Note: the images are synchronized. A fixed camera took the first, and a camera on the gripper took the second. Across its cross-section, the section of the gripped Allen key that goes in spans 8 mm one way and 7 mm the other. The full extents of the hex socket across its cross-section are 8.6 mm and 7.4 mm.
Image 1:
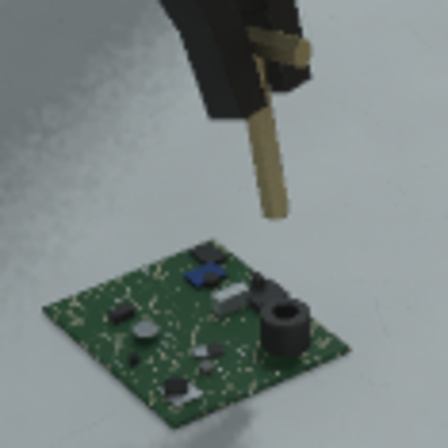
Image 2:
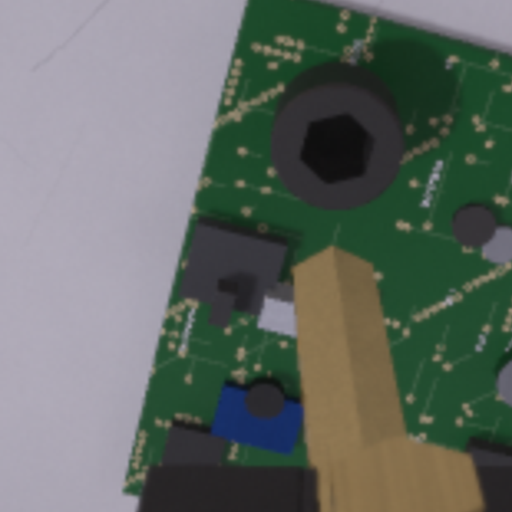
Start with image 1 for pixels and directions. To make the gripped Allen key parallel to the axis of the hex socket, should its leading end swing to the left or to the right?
left
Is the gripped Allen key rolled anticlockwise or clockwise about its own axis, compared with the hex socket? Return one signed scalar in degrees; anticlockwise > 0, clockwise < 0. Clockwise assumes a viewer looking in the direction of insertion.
16
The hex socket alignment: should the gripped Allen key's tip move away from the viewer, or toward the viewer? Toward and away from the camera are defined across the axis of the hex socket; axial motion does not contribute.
toward
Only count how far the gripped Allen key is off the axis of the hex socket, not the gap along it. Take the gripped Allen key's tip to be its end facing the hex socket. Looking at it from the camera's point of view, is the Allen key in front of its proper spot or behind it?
behind
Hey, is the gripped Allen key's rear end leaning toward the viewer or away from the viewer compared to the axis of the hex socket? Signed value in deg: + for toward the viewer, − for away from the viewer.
-1
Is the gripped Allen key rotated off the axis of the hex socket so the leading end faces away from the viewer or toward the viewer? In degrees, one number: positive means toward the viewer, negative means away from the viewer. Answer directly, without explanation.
1
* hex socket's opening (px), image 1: (285,311)
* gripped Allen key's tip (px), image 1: (276,214)
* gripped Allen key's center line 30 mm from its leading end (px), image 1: (260,119)
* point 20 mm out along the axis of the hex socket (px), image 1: (284,252)
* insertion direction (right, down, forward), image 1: [-0.01, 0.76, 0.65]
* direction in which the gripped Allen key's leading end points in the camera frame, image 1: [0.12, 0.76, 0.63]
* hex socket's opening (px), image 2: (337,148)
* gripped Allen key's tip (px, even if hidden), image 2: (332,283)
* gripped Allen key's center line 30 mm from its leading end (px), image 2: (362,490)
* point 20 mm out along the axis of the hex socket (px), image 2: (338,209)
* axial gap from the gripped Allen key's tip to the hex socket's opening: 31.0 mm
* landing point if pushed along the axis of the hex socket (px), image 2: (331,175)
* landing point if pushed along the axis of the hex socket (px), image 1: (278,306)
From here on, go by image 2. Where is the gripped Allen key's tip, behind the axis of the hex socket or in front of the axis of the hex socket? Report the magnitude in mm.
behind, 3.1 mm
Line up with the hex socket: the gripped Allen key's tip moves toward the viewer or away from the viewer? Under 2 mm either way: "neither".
toward
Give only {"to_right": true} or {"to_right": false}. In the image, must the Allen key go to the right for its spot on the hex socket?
{"to_right": true}
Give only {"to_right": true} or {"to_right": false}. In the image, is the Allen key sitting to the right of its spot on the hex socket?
{"to_right": false}
